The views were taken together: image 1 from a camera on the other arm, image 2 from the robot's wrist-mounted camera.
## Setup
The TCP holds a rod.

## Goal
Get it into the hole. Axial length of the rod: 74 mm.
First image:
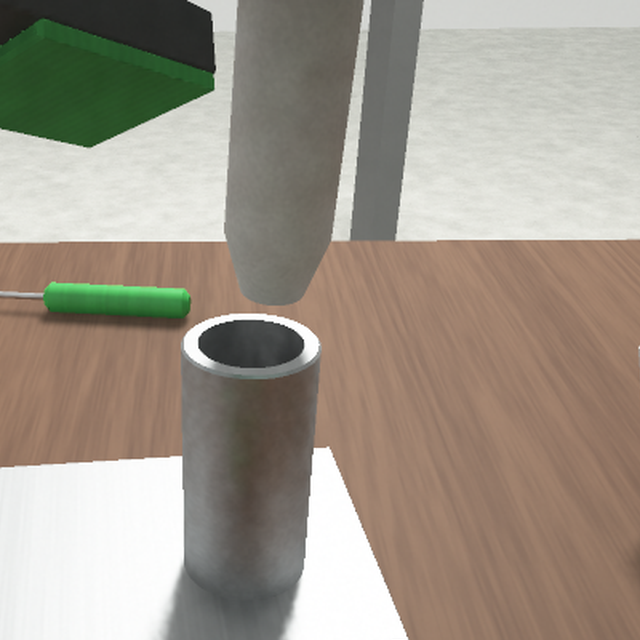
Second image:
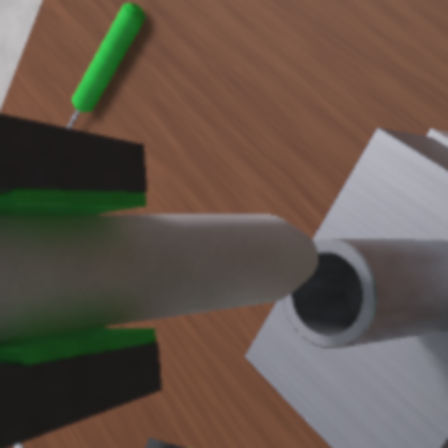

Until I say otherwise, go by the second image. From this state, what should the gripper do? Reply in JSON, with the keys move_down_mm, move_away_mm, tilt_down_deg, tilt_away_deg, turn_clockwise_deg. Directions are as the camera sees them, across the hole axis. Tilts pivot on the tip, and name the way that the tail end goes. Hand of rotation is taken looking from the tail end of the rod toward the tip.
{"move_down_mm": 6.8, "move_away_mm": -2.3, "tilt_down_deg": -2, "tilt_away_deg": 5, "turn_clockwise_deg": 0}
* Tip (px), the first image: (272, 289)
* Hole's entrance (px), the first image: (250, 342)
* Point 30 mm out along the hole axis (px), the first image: (257, 123)
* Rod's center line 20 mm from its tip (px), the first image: (285, 153)
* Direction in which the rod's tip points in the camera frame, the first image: [-0.02, 0.79, 0.61]
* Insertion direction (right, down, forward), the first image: [0.02, 0.84, 0.54]
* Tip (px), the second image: (294, 256)
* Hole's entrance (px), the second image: (325, 293)
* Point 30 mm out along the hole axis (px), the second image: (209, 302)
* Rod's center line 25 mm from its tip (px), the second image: (207, 263)
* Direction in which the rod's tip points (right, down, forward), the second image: [0.73, -0.04, 0.69]
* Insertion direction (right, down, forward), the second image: [0.79, -0.01, 0.62]
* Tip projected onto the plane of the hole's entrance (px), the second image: (312, 256)
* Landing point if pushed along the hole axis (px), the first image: (270, 322)
